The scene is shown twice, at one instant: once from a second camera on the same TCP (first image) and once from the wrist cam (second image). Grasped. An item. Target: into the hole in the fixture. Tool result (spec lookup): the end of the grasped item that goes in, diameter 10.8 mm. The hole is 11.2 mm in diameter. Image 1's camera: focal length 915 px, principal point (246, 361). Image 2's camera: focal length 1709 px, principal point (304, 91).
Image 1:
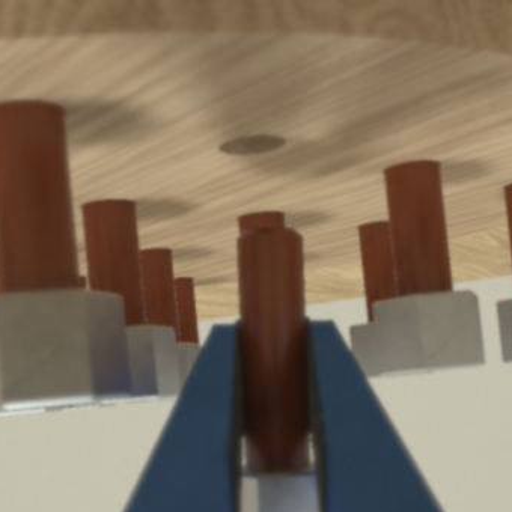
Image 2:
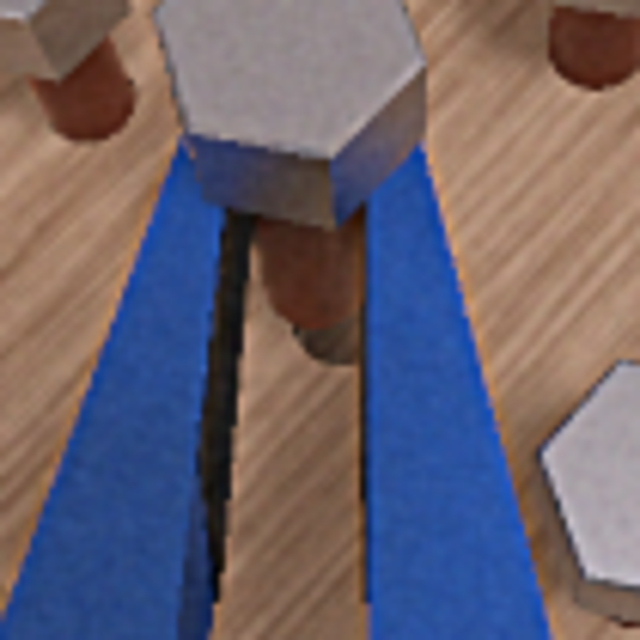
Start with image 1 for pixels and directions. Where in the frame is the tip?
(269, 231)

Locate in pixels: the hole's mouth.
(252, 145)

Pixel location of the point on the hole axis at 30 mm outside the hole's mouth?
(270, 327)

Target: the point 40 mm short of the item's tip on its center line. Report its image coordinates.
(278, 480)

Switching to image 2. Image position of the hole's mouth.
(341, 317)

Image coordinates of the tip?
(315, 282)

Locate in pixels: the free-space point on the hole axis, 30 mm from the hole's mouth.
(312, 214)

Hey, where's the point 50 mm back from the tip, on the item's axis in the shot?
(288, 46)

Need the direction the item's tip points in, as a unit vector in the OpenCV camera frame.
[0.05, 0.46, 0.89]

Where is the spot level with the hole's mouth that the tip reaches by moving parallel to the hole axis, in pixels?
(329, 327)

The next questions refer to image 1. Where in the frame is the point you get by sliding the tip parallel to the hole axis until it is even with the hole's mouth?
(260, 142)

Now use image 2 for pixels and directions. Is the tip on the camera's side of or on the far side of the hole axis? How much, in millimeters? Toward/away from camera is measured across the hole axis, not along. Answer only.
camera's side, 0.7 mm

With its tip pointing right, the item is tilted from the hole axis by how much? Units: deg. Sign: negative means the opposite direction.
-3.8

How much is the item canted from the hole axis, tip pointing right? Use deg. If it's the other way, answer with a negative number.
-3.8

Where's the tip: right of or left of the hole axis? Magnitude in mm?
left, 1.6 mm

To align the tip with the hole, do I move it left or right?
right

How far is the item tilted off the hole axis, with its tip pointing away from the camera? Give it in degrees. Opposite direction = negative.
0.0

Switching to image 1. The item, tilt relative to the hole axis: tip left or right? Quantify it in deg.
right, 3.7°

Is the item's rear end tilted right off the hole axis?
no
